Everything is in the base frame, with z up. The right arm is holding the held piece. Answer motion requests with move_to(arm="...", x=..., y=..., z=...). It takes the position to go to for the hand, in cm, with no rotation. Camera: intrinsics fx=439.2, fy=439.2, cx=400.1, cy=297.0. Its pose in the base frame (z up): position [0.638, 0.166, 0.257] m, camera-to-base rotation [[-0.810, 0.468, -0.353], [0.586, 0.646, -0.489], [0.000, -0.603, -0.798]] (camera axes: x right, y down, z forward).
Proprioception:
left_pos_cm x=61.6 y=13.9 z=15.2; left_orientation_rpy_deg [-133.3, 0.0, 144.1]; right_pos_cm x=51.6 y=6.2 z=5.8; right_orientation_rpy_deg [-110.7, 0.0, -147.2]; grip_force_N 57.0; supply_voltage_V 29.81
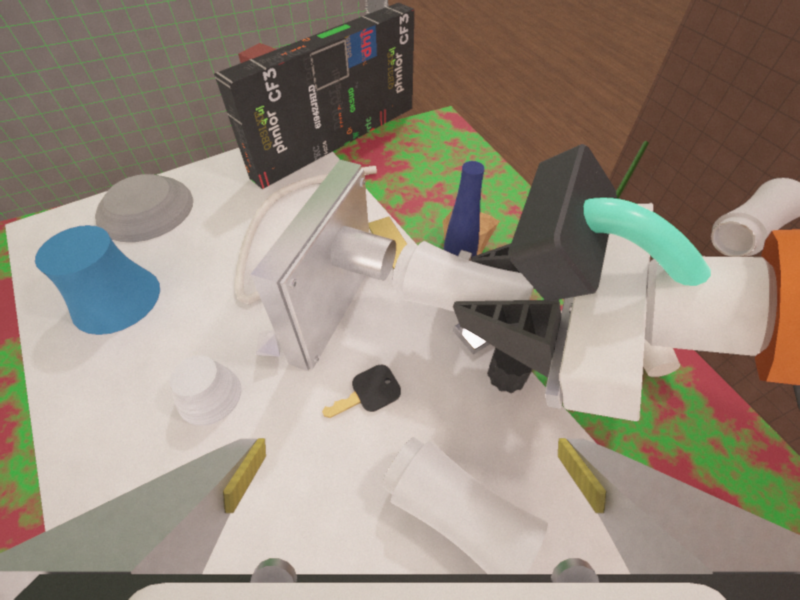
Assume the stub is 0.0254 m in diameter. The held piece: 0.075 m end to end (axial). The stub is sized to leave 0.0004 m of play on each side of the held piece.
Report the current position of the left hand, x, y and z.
x=61.6 y=13.9 z=15.2

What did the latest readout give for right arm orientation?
[-110.7, 0.0, -147.2]
